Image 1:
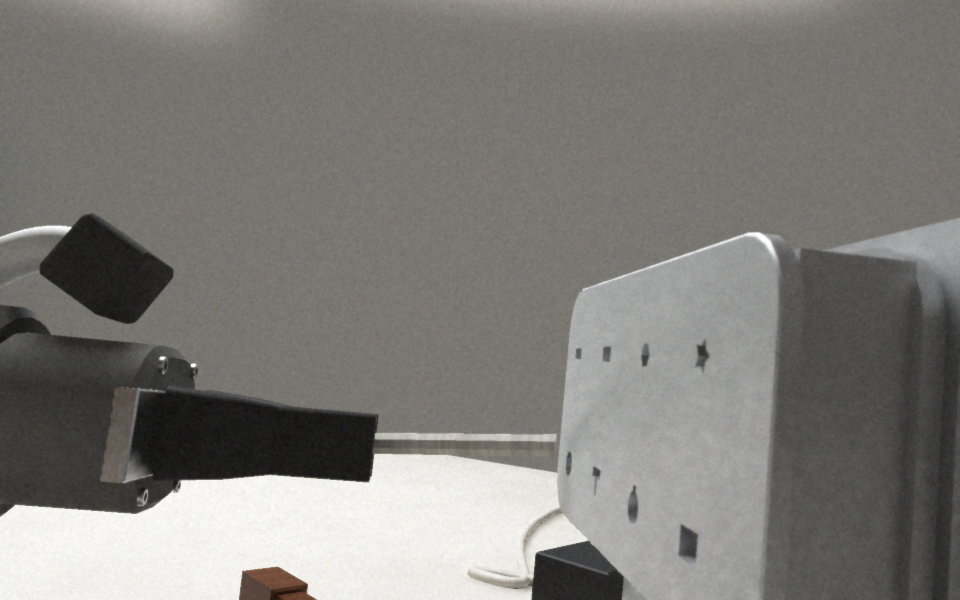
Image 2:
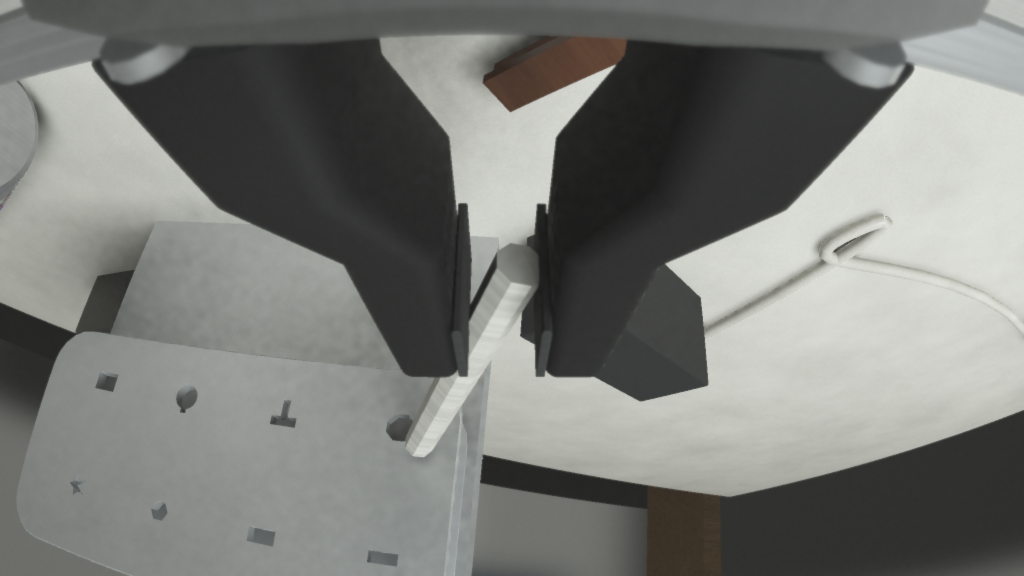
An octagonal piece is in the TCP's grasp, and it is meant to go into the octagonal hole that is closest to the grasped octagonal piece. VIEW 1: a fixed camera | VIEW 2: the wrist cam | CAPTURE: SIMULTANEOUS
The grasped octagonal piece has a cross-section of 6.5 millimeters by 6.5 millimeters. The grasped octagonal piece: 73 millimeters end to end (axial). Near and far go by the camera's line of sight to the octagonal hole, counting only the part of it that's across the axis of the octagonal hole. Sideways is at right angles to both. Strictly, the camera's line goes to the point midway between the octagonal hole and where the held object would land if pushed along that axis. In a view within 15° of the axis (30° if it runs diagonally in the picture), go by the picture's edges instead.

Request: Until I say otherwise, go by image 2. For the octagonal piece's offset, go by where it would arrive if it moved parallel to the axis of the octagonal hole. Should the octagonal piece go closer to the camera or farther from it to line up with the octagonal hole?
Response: Farther
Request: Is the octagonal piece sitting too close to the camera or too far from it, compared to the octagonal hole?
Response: Too close
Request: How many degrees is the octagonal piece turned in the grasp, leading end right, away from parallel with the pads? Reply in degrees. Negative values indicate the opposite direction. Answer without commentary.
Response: -18
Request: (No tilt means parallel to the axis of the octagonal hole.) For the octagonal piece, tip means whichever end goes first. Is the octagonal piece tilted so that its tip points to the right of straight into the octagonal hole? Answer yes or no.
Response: no
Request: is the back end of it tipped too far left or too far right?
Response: right
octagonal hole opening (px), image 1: [568, 463]
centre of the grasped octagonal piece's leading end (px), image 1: [556, 445]
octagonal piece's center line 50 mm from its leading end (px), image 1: [397, 443]
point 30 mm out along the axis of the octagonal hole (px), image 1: [467, 455]
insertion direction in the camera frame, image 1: [0.99, 0.11, 0.09]
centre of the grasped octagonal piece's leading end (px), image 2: [418, 443]
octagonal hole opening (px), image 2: [400, 427]
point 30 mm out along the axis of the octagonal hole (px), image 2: [375, 384]
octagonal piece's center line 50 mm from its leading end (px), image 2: [474, 346]
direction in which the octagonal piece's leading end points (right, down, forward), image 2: [-0.32, 0.55, 0.77]
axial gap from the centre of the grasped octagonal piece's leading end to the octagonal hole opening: 3 mm
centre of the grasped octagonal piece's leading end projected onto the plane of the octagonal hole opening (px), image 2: [420, 446]
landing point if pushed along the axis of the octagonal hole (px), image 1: [566, 446]
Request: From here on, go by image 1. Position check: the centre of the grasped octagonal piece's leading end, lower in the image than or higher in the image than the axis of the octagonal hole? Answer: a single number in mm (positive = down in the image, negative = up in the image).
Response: -5
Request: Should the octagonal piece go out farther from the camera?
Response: No
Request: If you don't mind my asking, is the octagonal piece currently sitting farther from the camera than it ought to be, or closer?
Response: farther
